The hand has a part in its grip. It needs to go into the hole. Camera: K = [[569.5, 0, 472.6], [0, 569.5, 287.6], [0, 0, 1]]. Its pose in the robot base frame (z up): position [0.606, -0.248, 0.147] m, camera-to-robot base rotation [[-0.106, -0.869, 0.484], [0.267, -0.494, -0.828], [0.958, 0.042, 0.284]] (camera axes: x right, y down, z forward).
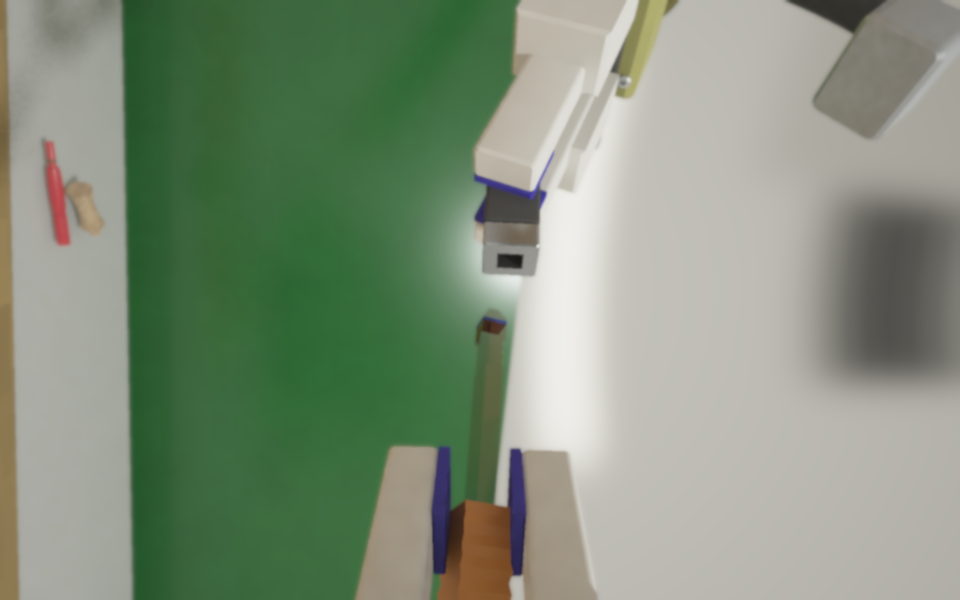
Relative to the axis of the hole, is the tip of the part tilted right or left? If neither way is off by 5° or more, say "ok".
ok
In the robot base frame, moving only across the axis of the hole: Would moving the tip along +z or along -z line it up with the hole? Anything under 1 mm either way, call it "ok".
+z
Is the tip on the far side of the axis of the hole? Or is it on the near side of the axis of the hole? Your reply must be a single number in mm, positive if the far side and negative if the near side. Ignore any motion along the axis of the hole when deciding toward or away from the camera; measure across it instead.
2.6
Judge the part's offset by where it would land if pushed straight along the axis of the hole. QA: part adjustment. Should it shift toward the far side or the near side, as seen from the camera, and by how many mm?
Near side, 2.6 mm
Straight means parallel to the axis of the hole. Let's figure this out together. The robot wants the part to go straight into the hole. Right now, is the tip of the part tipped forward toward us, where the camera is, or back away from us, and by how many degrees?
Back away from us, 2 degrees.
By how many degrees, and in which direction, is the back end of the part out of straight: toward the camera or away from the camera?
2°, toward the camera
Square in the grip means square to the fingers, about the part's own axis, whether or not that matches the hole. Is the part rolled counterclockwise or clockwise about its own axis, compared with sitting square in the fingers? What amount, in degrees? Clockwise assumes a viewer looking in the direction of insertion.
Clockwise, 18°
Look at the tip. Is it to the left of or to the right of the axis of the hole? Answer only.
Left
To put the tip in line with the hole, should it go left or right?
Right
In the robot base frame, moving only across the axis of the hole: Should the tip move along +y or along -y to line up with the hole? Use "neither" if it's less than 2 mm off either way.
+y
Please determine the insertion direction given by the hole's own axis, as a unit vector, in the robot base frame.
[0.98, 0.00, 0.17]
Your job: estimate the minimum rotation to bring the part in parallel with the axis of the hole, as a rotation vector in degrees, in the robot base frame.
[0, 1, 2]
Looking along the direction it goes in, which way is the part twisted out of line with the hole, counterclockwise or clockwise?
It's twisted 18° clockwise out of line.
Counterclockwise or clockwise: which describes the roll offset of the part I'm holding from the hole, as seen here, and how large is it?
Clockwise, 18°.
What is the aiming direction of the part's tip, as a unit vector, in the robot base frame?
[0.98, -0.03, 0.20]
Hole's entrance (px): [509, 261]
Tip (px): [492, 311]
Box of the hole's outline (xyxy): [496, 253, 523, 268]
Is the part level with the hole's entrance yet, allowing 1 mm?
No
